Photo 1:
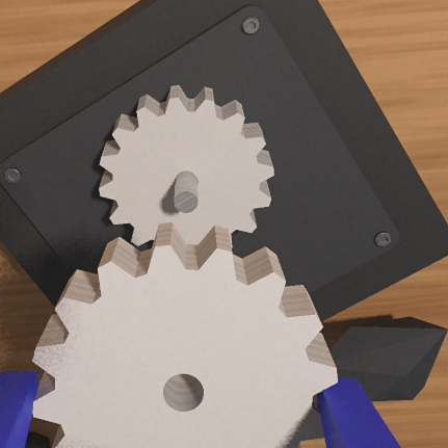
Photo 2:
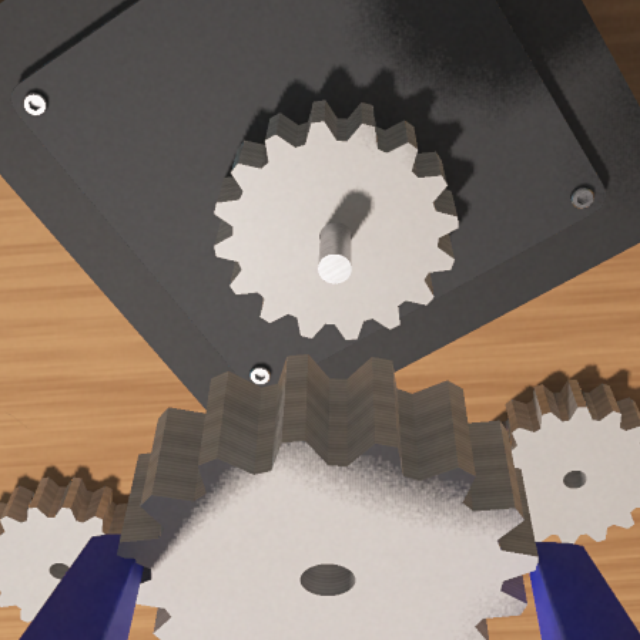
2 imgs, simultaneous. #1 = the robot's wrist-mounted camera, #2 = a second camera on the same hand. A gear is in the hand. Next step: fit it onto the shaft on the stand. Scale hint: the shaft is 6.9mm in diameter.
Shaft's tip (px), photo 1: (186, 202)
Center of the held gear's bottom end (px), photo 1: (184, 355)
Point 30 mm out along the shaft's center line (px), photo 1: (185, 254)
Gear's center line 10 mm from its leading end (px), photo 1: (183, 381)
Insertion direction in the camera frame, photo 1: [0.01, -0.33, 0.94]
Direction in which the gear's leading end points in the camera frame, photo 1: [0.02, -0.16, 0.99]
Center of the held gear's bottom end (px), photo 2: (328, 492)
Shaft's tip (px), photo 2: (334, 269)
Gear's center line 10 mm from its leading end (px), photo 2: (328, 554)
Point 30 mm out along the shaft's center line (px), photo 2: (332, 350)
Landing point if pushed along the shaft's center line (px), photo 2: (335, 263)
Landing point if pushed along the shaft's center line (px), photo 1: (185, 206)
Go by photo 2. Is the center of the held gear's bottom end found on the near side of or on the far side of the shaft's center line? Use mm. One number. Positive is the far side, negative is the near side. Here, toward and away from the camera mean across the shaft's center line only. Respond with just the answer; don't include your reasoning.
-1.4
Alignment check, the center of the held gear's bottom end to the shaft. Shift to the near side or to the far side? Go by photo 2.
Far side
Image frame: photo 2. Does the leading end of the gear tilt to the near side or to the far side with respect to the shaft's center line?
Near side
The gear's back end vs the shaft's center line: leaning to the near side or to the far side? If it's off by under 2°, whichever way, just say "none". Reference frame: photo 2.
Far side
